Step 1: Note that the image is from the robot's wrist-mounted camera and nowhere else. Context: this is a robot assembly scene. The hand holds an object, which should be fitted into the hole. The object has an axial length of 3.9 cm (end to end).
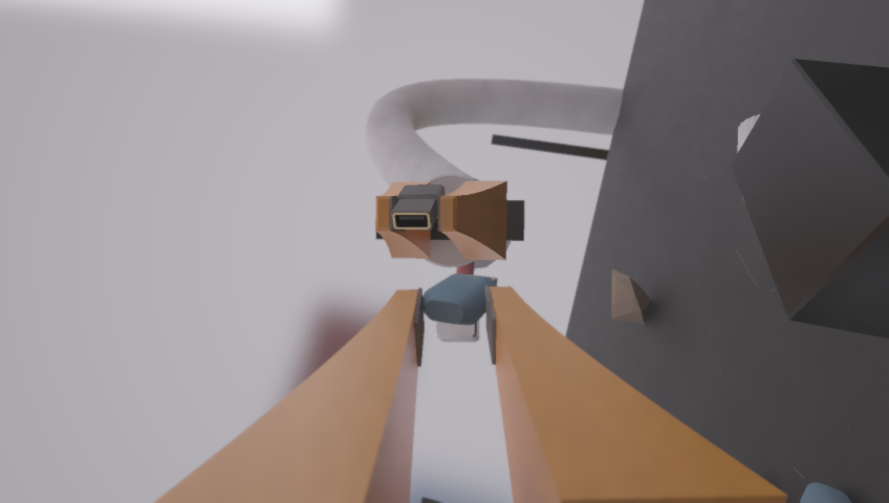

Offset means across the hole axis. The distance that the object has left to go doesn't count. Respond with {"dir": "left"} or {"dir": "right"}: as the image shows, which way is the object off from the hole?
{"dir": "right"}
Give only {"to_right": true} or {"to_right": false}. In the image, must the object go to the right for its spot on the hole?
{"to_right": false}
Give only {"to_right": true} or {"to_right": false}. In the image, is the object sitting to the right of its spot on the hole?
{"to_right": true}
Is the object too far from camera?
Yes
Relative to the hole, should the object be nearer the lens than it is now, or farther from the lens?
Nearer
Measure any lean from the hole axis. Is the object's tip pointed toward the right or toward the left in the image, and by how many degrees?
Toward the right, 16°
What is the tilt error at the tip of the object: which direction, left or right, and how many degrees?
Right, 16°
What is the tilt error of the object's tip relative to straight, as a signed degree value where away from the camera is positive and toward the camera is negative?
+15°
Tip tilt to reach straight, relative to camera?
15° toward the camera.
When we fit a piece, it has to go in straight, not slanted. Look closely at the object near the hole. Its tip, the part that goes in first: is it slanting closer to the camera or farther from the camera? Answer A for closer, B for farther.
B
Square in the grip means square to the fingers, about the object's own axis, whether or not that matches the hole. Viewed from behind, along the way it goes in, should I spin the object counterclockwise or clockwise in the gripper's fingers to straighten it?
counterclockwise
